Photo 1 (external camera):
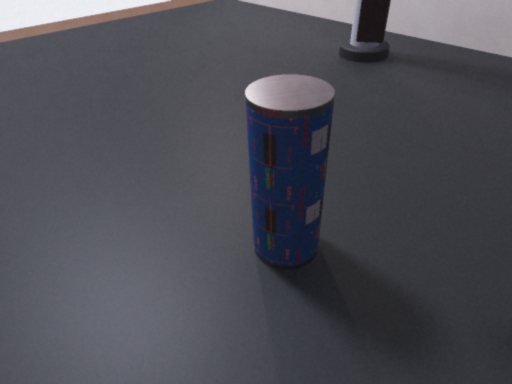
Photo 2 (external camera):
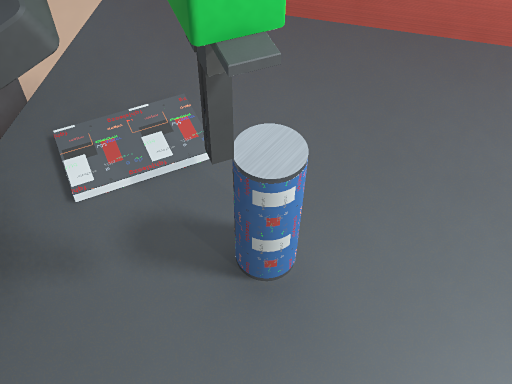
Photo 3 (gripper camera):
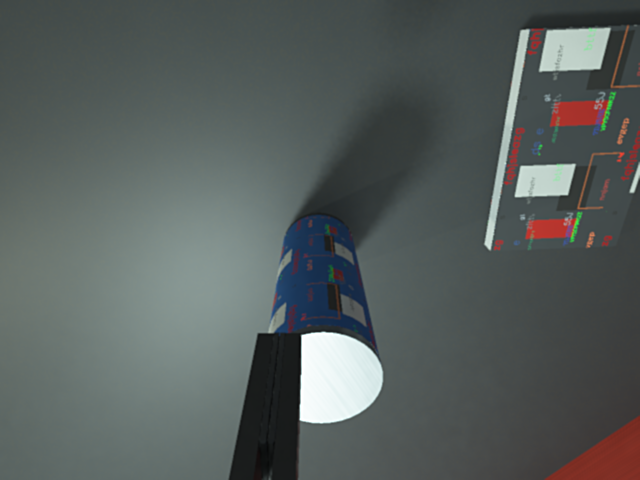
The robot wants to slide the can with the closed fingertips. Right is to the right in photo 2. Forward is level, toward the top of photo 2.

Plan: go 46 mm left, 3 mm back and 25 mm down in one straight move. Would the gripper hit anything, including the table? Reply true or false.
false
